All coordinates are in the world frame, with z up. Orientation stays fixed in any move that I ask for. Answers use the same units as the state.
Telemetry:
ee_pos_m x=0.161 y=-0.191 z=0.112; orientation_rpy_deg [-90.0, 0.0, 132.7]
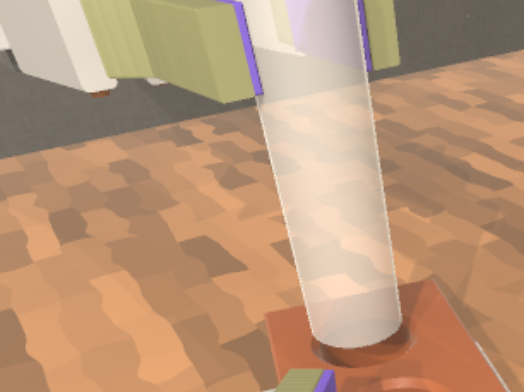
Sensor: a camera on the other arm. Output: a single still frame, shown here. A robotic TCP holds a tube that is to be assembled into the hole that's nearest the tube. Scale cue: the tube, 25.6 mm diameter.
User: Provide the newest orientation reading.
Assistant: [-90.0, 0.0, 132.7]

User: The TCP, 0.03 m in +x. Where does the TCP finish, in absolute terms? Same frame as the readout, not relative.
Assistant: x=0.191 y=-0.191 z=0.112
